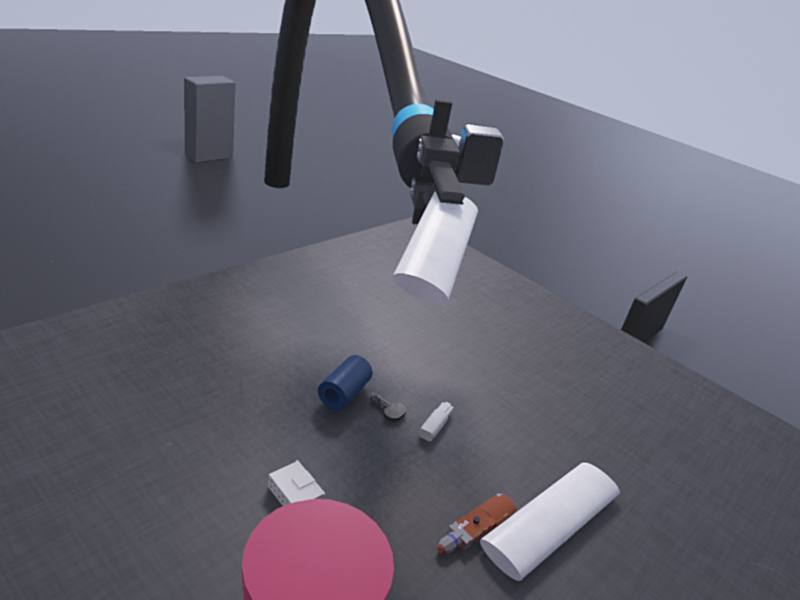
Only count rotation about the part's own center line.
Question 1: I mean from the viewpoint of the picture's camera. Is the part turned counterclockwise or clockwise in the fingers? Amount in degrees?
Clockwise, 12.4°

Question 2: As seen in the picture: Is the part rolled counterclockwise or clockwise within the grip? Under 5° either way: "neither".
Clockwise

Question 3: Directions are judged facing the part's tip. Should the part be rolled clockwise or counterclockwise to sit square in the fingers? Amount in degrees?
Counterclockwise, 12.4°

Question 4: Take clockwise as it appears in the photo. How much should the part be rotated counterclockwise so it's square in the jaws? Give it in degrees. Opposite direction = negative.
12.4
